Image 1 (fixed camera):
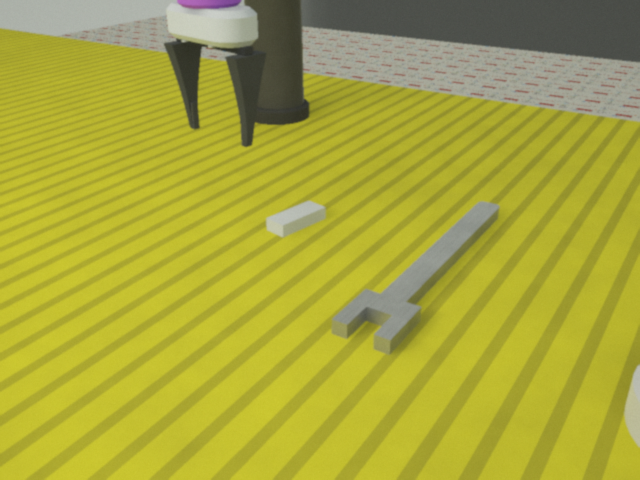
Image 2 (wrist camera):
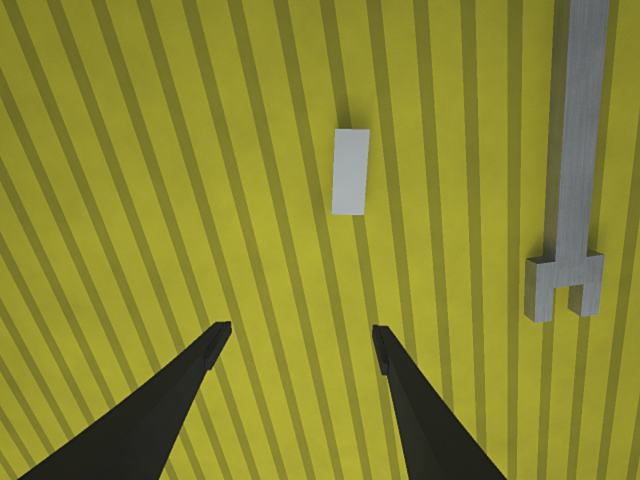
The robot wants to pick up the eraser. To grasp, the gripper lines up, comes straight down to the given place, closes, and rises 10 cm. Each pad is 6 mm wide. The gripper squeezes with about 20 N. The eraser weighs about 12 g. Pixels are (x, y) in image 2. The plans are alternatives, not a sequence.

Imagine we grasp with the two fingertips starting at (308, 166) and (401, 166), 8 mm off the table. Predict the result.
It's held firmly, and lifts cleanly.

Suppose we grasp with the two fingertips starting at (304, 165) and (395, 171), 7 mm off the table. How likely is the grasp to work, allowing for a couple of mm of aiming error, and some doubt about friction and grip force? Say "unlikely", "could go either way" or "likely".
likely

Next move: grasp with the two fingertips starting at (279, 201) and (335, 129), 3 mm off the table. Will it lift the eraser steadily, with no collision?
No

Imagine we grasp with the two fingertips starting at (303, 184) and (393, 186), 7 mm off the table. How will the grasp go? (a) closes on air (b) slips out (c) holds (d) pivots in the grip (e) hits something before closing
c

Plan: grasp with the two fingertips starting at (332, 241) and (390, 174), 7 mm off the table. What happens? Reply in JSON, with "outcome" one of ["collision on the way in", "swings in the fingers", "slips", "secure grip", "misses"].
{"outcome": "slips"}

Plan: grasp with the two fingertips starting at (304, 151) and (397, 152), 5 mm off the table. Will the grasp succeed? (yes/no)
yes

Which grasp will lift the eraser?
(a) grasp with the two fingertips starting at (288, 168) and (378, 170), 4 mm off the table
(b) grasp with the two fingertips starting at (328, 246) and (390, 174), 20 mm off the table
(a)

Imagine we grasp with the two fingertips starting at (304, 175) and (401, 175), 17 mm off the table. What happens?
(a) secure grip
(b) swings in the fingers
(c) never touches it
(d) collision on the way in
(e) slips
c

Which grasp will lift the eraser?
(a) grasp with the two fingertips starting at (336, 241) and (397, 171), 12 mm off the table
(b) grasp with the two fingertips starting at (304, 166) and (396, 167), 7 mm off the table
(b)
